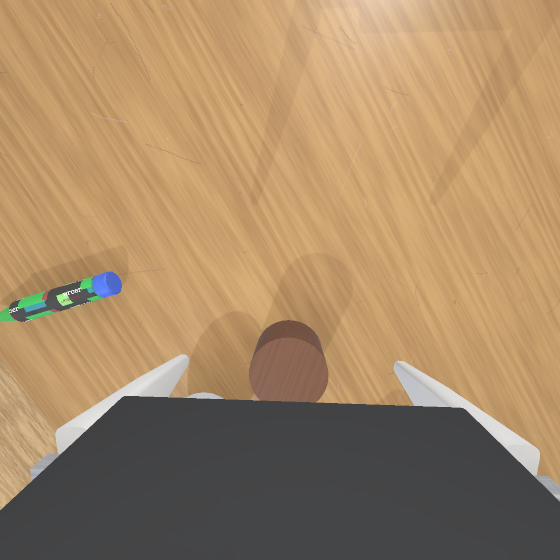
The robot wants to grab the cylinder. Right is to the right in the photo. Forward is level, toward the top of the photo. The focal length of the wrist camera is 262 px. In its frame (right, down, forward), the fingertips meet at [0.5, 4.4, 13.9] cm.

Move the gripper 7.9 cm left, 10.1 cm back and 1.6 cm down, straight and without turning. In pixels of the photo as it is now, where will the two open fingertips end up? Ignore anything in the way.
[91, 487] and [252, 495]

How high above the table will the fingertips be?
4.6 cm

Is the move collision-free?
Yes

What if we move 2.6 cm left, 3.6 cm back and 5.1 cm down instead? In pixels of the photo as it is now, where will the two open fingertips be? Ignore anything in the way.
[183, 373] and [327, 377]

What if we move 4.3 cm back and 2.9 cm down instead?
[208, 401] and [372, 406]

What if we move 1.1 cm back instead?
[189, 378] and [392, 385]

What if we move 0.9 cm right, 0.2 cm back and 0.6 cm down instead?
[208, 359] and [405, 365]

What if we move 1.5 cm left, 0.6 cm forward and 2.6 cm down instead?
[181, 332] and [353, 337]

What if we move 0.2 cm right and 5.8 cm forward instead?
[186, 252] and [405, 255]

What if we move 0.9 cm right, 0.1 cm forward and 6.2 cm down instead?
[230, 323] and [374, 326]

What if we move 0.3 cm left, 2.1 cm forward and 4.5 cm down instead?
[207, 302] and [365, 305]
